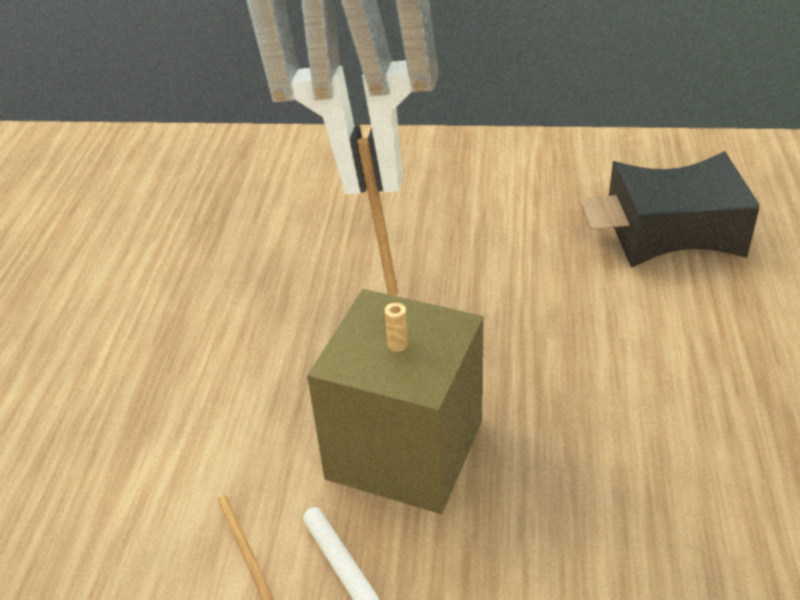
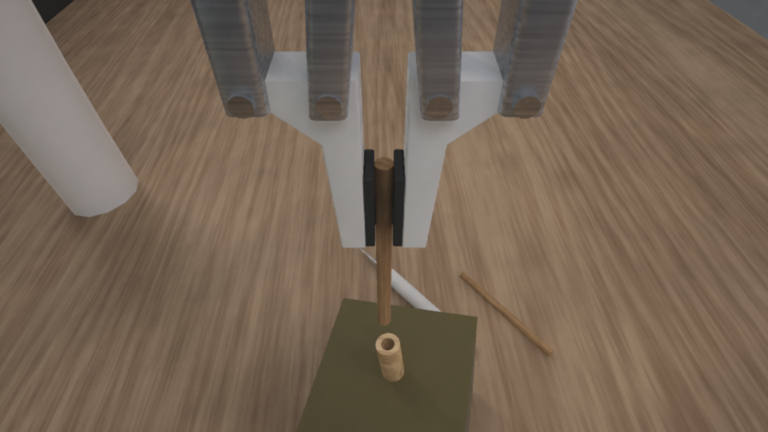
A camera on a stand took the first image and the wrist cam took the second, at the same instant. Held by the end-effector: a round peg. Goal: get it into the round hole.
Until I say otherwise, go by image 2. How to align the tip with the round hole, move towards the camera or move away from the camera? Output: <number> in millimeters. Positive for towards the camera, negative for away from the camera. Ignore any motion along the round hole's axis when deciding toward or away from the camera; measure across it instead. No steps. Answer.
+2.6

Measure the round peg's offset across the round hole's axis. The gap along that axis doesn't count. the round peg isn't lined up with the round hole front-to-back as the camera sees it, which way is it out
back, away from the camera

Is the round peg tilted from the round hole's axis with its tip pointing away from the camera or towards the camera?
Away

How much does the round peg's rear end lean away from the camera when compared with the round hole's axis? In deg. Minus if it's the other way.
-4

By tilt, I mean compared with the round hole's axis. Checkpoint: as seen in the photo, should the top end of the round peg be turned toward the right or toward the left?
left

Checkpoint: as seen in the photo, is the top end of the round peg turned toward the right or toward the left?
right
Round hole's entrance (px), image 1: [395, 309]
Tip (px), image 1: [393, 292]
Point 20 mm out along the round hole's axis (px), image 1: [392, 272]
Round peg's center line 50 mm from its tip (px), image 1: [372, 185]
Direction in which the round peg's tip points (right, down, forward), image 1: [0.15, 0.79, 0.60]
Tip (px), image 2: [383, 319]
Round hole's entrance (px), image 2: [387, 344]
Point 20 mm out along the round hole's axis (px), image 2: [381, 312]
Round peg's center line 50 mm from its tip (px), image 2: [383, 219]
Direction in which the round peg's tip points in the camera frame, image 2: [0.00, 0.68, 0.74]
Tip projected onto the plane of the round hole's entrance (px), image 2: [387, 337]
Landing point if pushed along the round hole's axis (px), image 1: [394, 313]

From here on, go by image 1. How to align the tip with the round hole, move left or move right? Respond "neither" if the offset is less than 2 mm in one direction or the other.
neither

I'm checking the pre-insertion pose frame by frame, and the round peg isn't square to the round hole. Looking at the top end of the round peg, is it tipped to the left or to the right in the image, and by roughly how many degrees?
To the left, about 6°

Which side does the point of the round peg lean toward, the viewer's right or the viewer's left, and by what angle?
The viewer's right, 6°
